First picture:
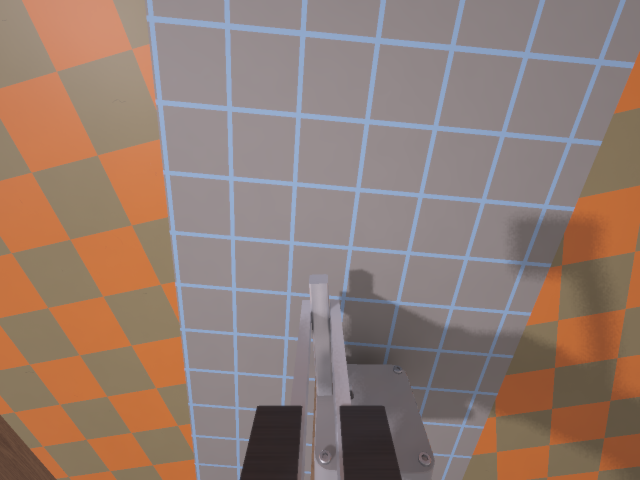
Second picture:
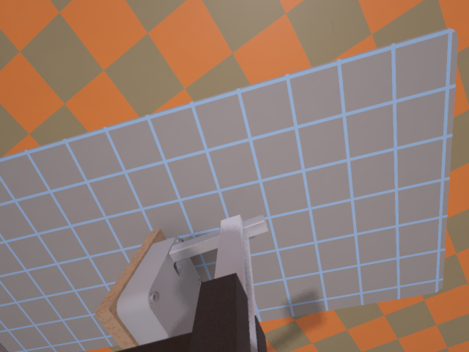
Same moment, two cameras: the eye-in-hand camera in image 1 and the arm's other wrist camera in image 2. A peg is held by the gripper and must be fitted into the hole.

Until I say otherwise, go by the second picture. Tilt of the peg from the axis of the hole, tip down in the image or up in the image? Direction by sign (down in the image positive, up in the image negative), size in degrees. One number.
2
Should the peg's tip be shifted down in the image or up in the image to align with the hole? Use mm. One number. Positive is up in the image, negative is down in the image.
-9.9
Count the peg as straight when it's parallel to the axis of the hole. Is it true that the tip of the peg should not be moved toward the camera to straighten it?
No
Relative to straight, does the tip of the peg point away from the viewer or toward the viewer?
away
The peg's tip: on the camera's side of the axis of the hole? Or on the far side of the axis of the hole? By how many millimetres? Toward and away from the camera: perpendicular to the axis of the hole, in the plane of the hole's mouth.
camera's side, 6.8 mm
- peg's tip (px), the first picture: (324, 388)
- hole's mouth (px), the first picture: (344, 391)
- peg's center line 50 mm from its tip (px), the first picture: (320, 321)
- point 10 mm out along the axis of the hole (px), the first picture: (344, 378)
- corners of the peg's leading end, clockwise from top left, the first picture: (316, 382), (332, 381), (333, 395), (316, 395)
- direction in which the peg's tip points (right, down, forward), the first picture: [0.05, 0.94, 0.35]
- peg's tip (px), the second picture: (173, 253)
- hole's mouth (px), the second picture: (178, 266)
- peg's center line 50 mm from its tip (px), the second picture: (232, 233)
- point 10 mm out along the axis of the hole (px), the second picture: (189, 263)
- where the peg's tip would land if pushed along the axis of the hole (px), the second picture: (171, 254)
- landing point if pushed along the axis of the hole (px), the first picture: (324, 390)
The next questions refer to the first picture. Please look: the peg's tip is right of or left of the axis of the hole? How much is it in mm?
left, 12.0 mm
